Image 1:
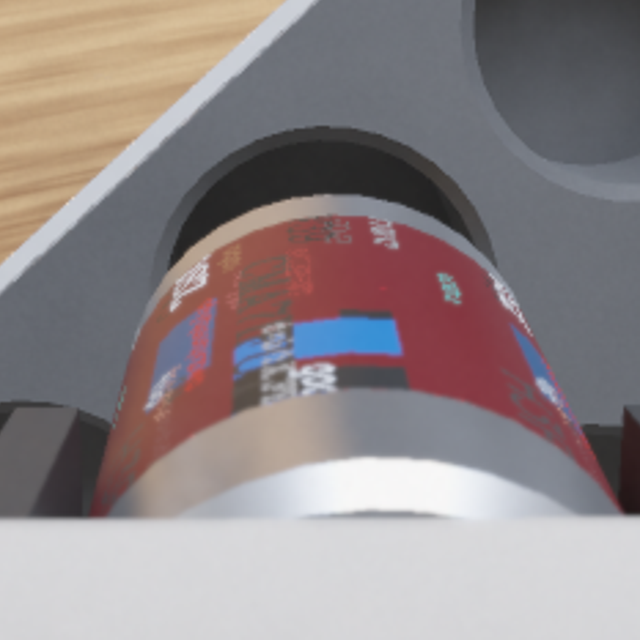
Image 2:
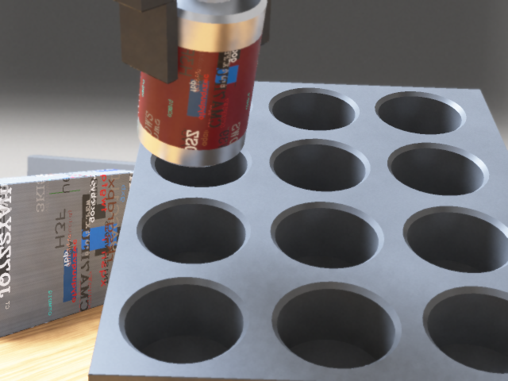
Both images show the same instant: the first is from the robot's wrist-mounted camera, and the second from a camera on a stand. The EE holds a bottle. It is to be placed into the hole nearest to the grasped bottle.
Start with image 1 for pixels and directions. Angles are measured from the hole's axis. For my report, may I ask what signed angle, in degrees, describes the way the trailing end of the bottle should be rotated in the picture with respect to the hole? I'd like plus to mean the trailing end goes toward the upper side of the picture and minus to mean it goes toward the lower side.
+8°
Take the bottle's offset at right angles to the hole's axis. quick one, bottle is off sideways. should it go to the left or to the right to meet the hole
to the right
